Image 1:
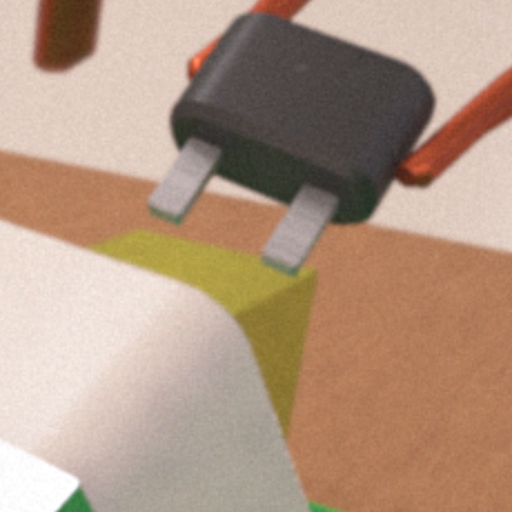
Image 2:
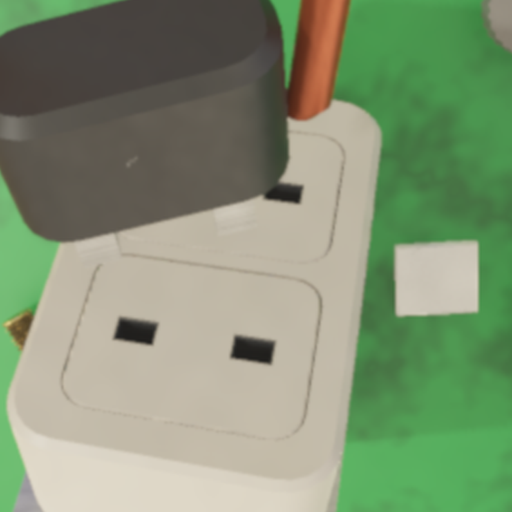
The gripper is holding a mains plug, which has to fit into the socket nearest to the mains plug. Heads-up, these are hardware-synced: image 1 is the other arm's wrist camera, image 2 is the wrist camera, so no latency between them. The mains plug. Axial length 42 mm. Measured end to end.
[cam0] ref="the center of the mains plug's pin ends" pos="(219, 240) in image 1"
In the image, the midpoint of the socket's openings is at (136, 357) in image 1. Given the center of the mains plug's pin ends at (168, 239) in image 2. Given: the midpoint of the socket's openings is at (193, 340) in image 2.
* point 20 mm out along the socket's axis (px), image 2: (192, 274)
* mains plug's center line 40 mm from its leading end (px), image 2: (122, 57)
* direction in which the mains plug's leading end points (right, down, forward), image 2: [0.18, 0.48, 0.86]
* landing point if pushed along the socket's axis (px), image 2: (172, 335)
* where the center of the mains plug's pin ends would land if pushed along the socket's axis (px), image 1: (118, 350)

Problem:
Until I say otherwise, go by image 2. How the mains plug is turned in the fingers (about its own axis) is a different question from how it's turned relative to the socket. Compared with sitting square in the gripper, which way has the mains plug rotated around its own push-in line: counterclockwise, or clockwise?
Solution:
It has rotated counterclockwise, by 9 degrees.

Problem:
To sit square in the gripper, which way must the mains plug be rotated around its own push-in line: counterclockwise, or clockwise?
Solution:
It must be rotated clockwise, by 9 degrees.

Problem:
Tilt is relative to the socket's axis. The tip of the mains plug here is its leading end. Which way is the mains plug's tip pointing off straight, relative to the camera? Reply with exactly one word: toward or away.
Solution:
away

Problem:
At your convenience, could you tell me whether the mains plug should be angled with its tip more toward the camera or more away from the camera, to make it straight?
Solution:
Toward

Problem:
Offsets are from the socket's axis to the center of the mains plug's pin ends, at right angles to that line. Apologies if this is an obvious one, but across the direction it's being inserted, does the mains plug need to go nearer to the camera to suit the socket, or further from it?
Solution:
nearer

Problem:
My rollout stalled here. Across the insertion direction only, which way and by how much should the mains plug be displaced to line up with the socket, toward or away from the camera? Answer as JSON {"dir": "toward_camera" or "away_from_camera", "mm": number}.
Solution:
{"dir": "toward_camera", "mm": 1}

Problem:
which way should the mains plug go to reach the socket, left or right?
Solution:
right

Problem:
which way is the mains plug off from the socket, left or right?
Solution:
left

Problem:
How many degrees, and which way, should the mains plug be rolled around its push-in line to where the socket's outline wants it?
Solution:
22° clockwise.

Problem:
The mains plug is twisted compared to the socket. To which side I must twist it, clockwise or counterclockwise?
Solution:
Clockwise
